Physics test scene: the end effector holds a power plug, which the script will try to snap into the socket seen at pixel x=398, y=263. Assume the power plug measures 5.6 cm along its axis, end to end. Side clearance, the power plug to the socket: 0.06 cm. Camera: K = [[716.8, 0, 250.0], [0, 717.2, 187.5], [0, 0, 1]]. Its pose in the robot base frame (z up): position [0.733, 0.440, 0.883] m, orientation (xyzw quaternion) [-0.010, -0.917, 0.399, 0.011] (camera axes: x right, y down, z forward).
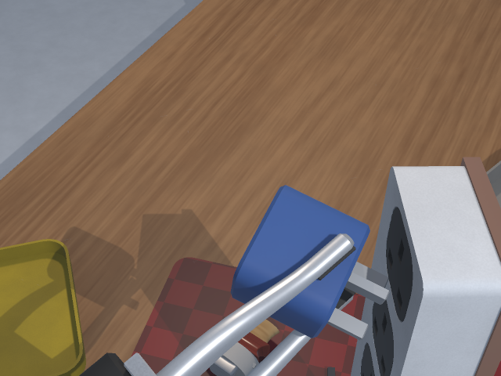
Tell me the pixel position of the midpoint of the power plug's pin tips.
[381, 303]
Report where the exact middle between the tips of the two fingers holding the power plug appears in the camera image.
[349, 265]
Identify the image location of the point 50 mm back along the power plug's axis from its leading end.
[267, 246]
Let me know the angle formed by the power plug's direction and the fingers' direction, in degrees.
67.9°
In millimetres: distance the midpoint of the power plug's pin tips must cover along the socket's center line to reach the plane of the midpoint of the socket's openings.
10.4 mm
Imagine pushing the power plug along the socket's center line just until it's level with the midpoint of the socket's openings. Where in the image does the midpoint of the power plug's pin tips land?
[407, 302]
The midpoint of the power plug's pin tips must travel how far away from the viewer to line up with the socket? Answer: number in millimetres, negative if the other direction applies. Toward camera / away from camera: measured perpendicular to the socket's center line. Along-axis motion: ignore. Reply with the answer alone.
+12.7
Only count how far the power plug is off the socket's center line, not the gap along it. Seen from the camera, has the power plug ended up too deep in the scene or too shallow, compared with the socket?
Too shallow
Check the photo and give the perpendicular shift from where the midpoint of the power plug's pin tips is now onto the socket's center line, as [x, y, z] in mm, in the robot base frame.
[0.0, -20.2, 0.2]
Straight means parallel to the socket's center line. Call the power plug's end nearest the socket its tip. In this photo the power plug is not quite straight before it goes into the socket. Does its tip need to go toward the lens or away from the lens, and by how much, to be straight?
Away from the lens, 5.3°
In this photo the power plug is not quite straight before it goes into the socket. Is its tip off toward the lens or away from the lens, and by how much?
Toward the lens, 5.3°
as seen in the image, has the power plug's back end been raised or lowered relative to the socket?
it's been raised.
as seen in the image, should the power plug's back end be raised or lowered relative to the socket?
it should be lowered.
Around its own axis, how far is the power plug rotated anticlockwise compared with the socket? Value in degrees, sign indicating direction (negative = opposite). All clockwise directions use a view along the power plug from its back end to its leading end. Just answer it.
-22.9
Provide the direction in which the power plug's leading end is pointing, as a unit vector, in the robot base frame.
[-0.88, 0.41, -0.23]
